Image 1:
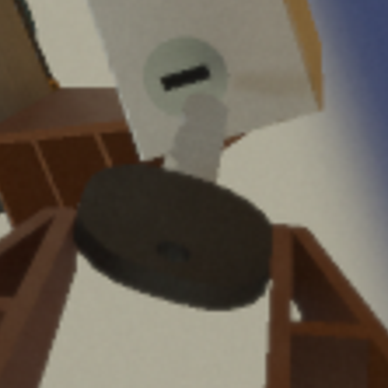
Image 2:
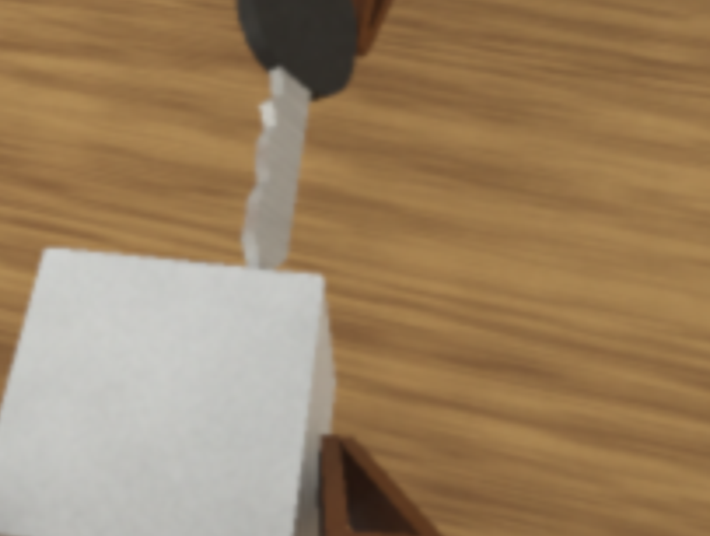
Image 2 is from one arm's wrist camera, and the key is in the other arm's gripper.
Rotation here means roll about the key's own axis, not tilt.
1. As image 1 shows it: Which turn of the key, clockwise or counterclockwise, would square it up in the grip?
counterclockwise

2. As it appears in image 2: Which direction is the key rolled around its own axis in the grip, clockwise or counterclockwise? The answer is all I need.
counterclockwise

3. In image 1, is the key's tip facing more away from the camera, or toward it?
away

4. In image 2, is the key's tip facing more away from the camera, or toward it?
toward

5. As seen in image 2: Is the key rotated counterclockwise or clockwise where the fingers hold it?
counterclockwise
